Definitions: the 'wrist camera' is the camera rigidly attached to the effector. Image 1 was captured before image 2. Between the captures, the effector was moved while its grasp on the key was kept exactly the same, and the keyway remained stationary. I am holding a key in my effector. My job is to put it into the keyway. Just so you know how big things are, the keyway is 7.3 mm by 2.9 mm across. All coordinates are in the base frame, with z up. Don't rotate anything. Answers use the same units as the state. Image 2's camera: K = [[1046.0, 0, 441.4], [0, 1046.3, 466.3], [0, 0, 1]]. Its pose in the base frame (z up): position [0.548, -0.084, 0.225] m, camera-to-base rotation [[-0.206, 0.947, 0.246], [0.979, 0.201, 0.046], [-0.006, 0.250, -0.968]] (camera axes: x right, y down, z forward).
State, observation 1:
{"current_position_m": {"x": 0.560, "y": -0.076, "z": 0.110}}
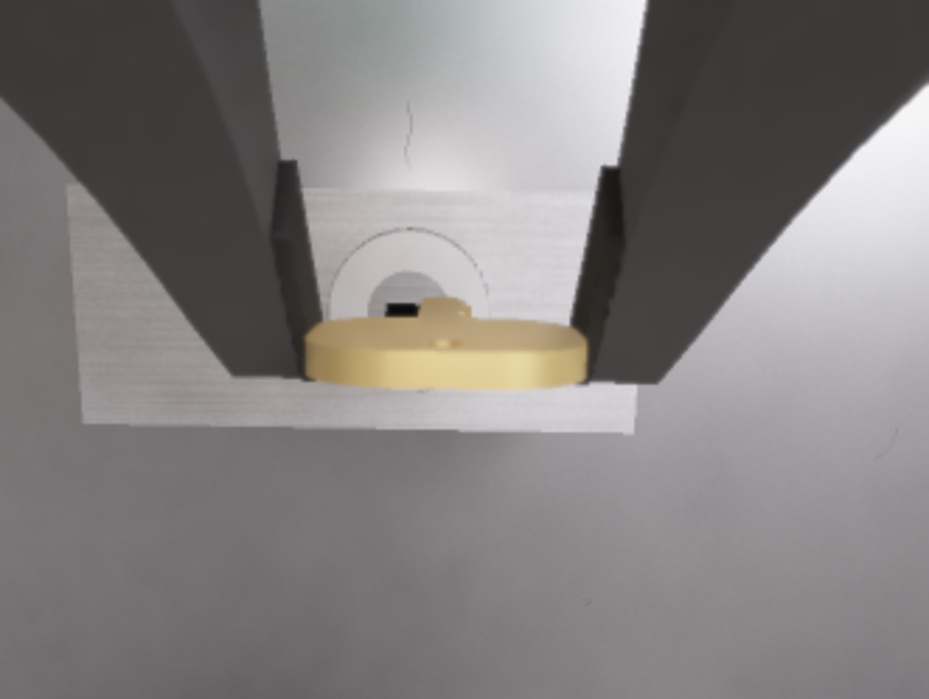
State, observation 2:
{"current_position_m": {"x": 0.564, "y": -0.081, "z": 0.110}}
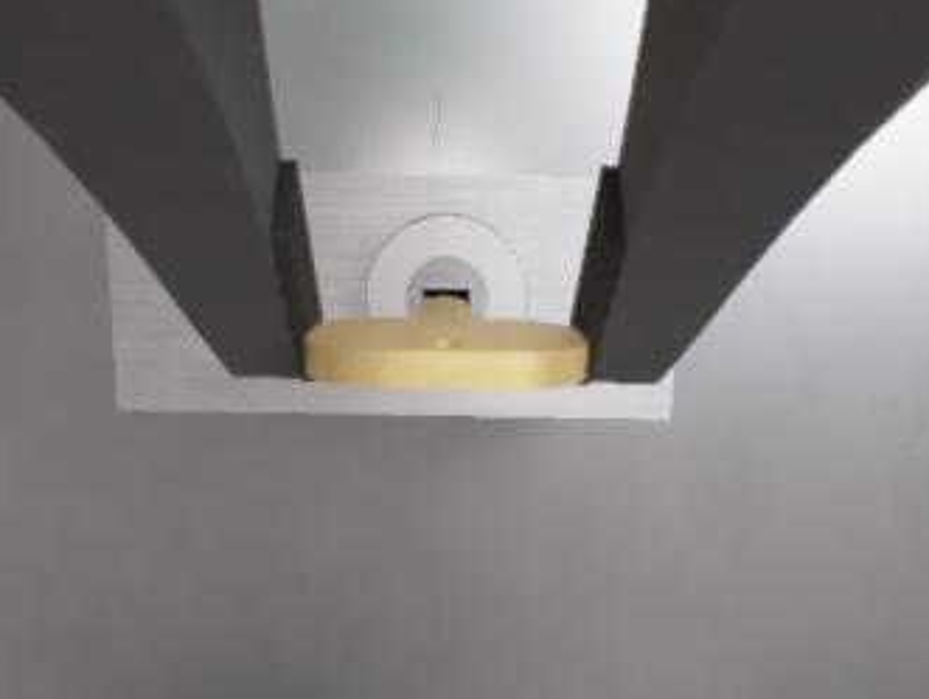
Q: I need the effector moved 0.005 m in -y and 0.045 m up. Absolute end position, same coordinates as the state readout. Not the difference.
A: {"x": 0.564, "y": -0.086, "z": 0.155}

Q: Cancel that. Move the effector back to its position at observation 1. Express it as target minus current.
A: {"x": -0.004, "y": 0.005, "z": 0.000}

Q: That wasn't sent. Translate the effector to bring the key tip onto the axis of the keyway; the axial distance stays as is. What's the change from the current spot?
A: {"x": 0.000, "y": 0.000, "z": 0.000}
